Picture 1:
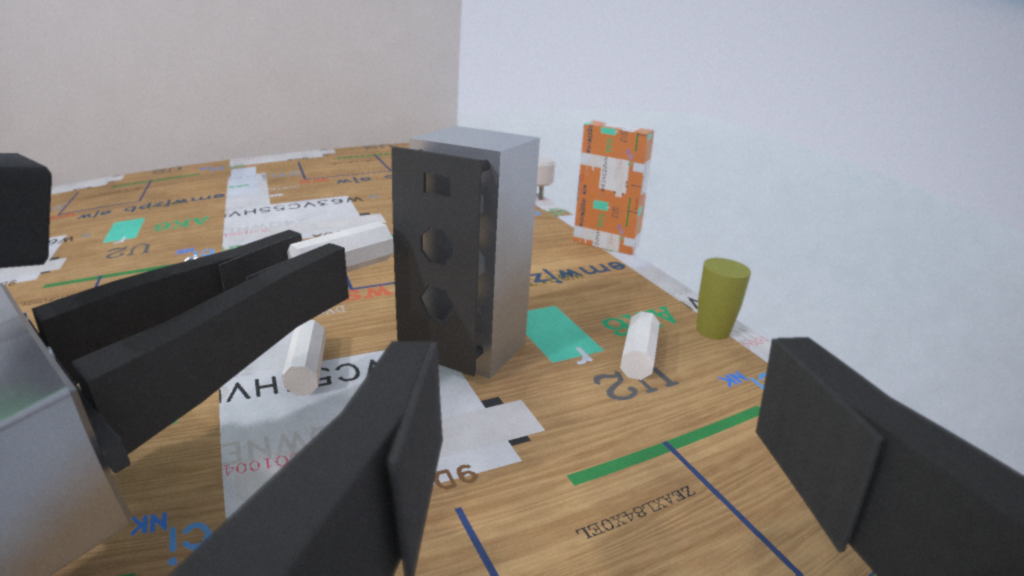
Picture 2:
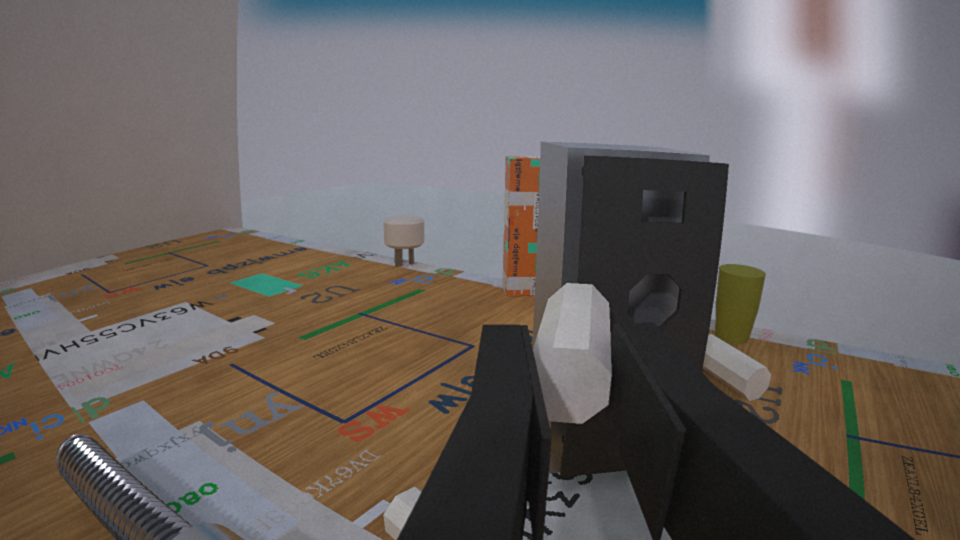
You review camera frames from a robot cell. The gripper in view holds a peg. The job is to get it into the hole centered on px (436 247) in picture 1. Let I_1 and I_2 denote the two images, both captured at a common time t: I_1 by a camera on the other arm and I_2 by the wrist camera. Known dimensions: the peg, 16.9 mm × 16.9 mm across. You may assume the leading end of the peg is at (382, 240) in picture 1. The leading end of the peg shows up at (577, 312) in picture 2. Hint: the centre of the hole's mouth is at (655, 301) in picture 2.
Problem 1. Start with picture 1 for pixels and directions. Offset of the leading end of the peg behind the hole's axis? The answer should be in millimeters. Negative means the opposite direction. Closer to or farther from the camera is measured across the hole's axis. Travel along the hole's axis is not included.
21.8

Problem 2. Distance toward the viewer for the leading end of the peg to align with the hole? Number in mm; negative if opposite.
21.8

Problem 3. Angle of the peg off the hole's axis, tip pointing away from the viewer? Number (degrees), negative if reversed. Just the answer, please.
-14

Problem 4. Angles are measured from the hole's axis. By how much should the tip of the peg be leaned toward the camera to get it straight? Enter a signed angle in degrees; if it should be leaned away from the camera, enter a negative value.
-14°

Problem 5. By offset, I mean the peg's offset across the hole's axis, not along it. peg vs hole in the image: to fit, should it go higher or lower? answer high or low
low

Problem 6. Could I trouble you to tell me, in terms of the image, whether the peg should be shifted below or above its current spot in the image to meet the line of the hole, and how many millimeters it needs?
Below, 13.9 mm
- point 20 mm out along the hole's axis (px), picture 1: (409, 262)
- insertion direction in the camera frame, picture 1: [0.45, -0.36, 0.82]
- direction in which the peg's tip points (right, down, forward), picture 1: [0.69, -0.27, 0.67]
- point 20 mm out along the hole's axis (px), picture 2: (683, 326)
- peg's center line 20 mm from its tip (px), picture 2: (574, 340)
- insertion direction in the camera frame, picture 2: [-0.09, -0.27, 0.96]
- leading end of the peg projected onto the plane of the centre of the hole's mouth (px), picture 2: (572, 305)
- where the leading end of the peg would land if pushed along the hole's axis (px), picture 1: (390, 236)
